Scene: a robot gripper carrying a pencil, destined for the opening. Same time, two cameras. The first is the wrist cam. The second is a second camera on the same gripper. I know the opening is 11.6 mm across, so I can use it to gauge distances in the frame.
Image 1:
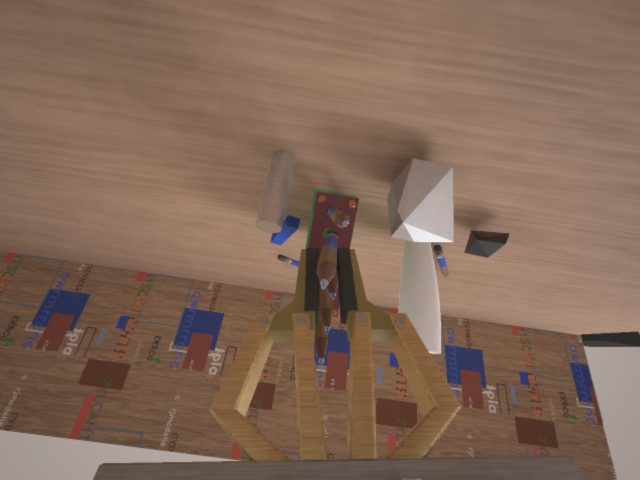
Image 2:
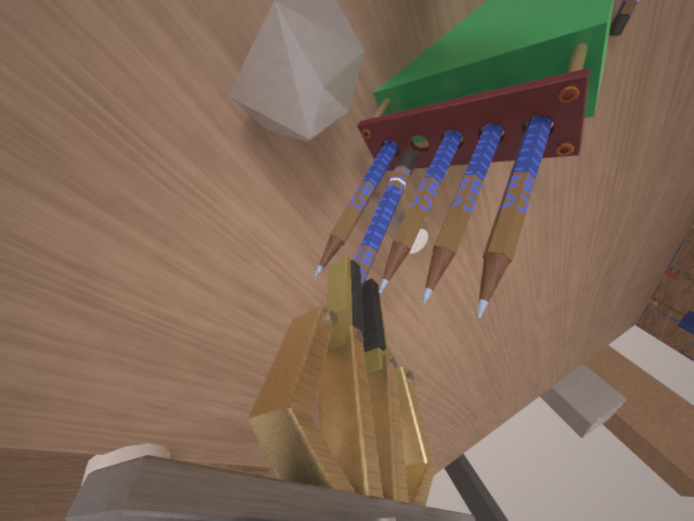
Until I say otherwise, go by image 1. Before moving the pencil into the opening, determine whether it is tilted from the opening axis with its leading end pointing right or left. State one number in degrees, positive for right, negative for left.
5

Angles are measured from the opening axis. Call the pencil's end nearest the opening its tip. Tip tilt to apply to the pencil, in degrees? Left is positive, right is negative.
+5°

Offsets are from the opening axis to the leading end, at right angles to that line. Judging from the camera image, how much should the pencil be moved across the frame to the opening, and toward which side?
1 mm toward the left

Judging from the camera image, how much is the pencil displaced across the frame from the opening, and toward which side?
1 mm toward the right
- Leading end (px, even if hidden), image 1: [332, 236]
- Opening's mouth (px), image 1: [329, 235]
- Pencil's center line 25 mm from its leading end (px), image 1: [331, 240]
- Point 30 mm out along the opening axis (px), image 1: [332, 240]
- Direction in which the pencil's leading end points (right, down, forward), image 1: [0.07, -0.16, 0.99]
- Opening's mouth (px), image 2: [418, 145]
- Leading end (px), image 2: [410, 154]
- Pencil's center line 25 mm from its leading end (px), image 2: [395, 188]
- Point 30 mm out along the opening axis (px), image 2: [399, 181]
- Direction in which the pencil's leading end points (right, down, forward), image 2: [0.40, -0.86, 0.31]
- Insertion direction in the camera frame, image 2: [0.45, -0.82, 0.36]
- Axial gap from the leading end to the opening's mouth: 10 mm
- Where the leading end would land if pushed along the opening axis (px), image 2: [416, 143]
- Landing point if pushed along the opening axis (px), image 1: [331, 234]
